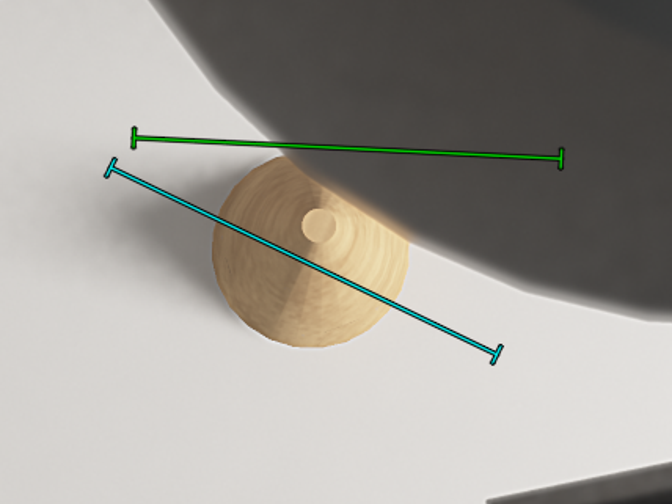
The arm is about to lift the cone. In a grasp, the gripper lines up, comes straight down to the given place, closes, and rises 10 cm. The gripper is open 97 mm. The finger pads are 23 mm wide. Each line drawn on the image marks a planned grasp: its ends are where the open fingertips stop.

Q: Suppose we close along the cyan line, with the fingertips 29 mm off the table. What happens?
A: It's held firmly, and lifts cleanly.
